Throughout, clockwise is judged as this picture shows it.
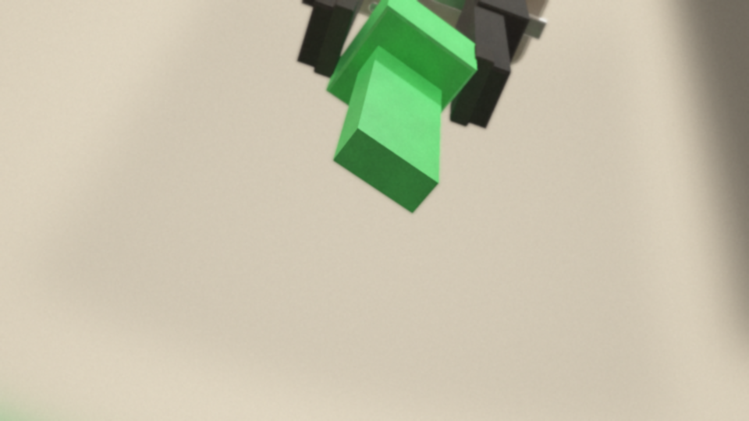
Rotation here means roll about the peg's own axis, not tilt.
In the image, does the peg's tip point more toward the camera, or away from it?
toward
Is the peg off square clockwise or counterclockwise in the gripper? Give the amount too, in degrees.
clockwise, 17 degrees
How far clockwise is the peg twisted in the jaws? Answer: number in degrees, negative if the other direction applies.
17
